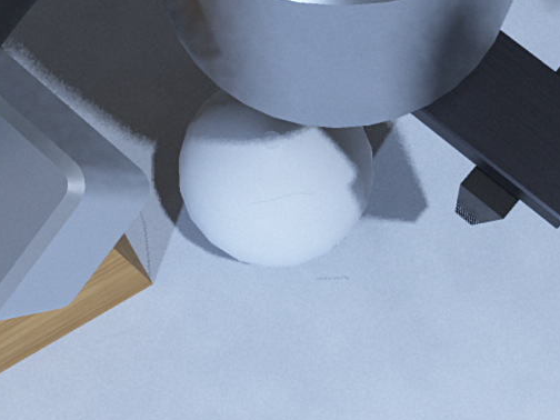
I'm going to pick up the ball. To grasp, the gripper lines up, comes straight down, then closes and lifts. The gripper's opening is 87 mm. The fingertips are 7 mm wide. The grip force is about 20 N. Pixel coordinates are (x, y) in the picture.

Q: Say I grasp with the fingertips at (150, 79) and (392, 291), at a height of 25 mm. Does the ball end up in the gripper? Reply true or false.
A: true
